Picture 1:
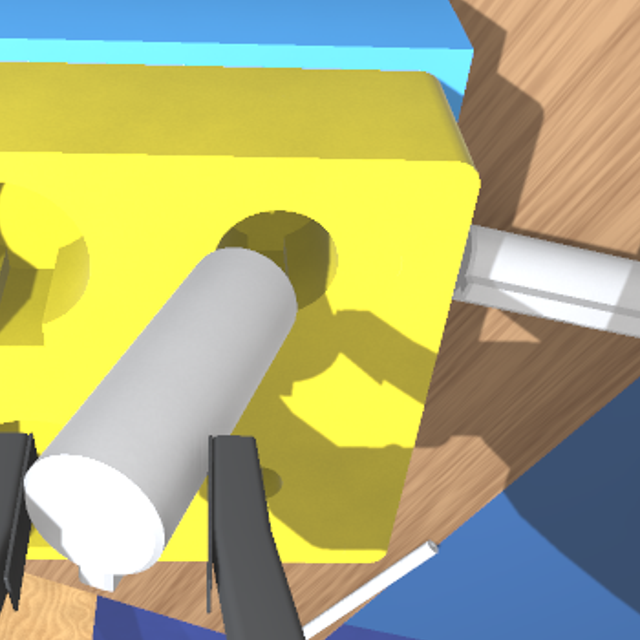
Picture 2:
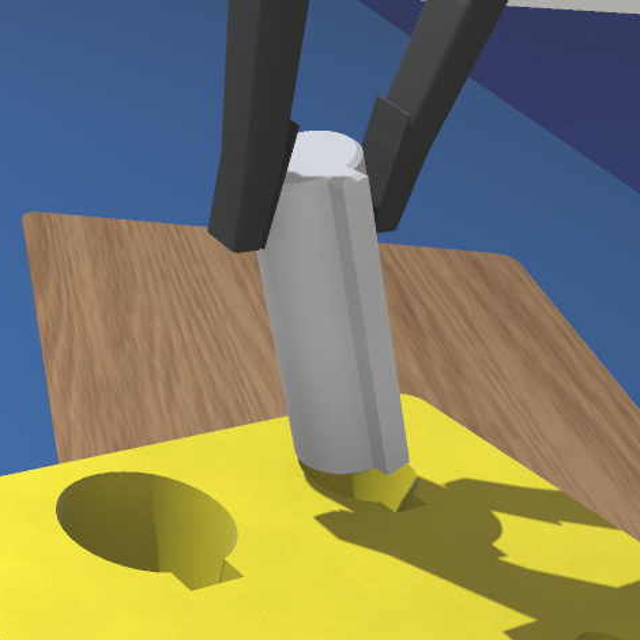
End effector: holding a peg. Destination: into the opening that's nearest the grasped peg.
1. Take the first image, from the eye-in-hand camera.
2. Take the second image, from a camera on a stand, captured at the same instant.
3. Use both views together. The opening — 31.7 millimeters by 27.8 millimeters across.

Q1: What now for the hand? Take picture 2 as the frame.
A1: Tilt the peg's back end 18° to the right and 12° further from the camera, pivoting on its tip. Move the peg 3.2 mm to the right and 6.7 mm further from the camera. Then guide it straight in.
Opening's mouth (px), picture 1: [275, 264]
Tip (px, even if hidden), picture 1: [243, 297]
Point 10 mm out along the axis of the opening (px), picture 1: [277, 292]
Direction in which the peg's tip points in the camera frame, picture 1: [0.35, -0.56, 0.75]
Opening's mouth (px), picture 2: [358, 469]
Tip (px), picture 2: [349, 443]
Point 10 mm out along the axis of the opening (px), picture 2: [367, 431]
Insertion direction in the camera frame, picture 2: [-0.11, 0.88, 0.46]
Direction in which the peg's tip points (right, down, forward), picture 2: [0.25, 0.82, 0.52]
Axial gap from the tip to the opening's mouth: 9.3 mm
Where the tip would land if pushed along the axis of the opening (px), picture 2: [340, 479]
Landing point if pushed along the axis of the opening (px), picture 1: [242, 271]

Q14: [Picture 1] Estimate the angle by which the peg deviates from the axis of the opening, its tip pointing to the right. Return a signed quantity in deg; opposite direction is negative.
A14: 20

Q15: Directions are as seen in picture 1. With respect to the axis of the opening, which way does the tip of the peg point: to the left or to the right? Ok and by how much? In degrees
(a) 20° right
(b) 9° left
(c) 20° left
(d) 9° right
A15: a
